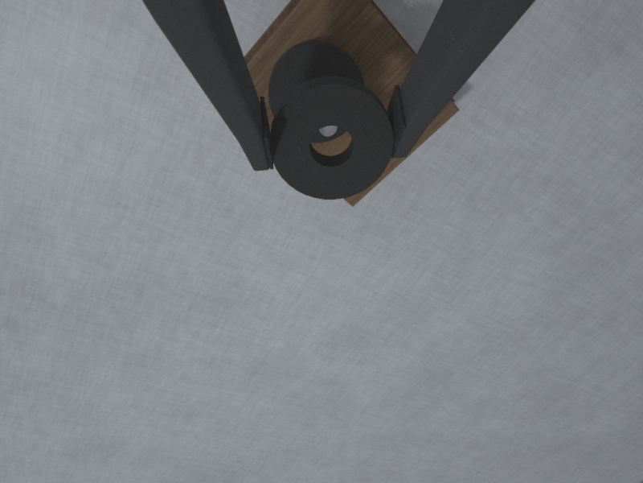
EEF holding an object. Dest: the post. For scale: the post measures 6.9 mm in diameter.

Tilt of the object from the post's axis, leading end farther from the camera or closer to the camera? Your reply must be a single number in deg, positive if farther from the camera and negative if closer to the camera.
-2
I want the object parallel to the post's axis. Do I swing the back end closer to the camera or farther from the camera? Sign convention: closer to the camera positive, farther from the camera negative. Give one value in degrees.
2
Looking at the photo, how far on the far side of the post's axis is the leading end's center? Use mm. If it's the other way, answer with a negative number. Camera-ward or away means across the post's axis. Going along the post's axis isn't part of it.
2.6
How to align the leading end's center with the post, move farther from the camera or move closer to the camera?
closer
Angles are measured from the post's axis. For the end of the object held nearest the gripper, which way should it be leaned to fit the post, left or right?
right
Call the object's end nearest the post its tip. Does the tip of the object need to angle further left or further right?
Further left
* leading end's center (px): (330, 136)
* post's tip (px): (328, 127)
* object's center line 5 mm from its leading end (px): (331, 142)
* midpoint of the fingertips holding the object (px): (329, 145)
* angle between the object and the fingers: 51°
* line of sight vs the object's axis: 24°
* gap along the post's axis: 2.6 mm
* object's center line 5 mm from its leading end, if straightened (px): (332, 141)
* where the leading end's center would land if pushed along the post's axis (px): (329, 134)
